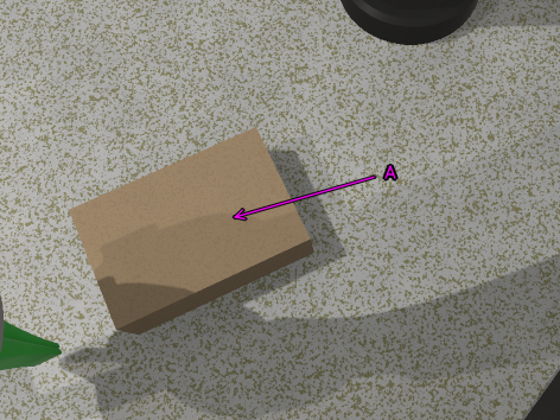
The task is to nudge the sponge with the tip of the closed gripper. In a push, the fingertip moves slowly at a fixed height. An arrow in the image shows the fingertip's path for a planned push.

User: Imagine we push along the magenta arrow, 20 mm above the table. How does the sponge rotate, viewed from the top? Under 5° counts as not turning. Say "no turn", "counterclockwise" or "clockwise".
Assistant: no turn
